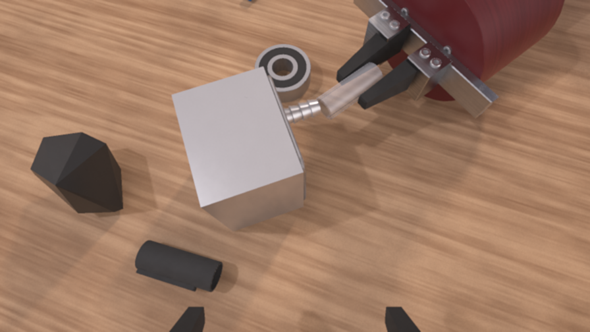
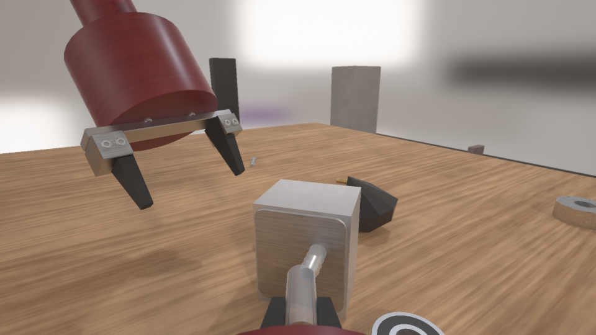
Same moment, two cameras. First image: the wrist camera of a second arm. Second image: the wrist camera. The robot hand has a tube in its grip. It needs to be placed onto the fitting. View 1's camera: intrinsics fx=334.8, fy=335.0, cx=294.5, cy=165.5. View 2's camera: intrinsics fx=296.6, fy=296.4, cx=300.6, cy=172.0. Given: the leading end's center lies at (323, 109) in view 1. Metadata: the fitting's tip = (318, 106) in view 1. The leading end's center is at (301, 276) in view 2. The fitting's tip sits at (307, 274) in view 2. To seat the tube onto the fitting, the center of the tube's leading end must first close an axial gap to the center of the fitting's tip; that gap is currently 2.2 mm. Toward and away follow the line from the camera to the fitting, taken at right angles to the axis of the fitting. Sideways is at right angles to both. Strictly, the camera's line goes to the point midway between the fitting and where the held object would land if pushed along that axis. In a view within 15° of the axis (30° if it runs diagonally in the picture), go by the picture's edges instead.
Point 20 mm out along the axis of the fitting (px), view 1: (351, 95)
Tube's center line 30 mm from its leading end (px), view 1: (364, 80)
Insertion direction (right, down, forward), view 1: [-0.94, 0.32, -0.09]
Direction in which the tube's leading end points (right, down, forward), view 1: [-0.80, 0.58, -0.17]
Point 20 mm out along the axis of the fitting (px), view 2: (295, 301)
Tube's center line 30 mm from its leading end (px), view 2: (301, 321)
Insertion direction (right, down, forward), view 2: [0.30, -0.29, 0.91]
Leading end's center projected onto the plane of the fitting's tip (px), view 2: (302, 273)
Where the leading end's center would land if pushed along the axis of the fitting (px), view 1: (320, 110)

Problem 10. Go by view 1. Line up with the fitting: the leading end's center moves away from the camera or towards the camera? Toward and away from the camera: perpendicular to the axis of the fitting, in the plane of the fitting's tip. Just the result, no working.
Away

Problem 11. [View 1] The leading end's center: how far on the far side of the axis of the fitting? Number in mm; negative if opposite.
-1.2

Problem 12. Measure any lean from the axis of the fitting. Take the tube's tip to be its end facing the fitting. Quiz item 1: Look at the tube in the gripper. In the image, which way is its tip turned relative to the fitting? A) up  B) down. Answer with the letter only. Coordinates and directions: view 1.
B

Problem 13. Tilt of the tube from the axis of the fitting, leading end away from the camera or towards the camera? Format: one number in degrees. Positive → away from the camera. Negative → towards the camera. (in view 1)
-7.3

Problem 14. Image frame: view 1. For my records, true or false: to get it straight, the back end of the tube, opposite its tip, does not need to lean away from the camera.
True

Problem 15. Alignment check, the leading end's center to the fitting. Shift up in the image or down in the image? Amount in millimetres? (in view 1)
Up, 2.4 mm

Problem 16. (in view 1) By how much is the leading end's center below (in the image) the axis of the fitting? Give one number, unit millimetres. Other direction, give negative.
+2.4

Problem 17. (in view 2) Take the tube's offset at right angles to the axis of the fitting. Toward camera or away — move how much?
1.0 mm toward the camera.

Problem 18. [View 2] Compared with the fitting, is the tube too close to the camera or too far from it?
Too far

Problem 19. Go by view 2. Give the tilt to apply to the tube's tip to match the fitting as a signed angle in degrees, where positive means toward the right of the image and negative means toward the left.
+15.9°

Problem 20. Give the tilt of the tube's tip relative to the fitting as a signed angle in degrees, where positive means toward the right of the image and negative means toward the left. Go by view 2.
-15.9°
